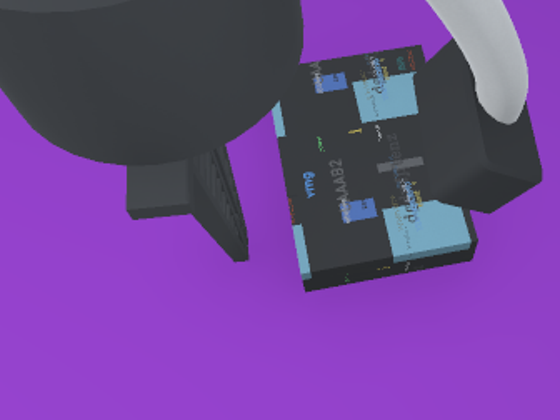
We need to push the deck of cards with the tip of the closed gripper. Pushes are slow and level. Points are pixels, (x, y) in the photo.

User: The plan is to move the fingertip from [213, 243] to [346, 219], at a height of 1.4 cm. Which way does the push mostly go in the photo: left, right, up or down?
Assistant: right

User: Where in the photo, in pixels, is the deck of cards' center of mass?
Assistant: [365, 162]

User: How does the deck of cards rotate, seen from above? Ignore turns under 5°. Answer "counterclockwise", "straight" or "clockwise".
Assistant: counterclockwise
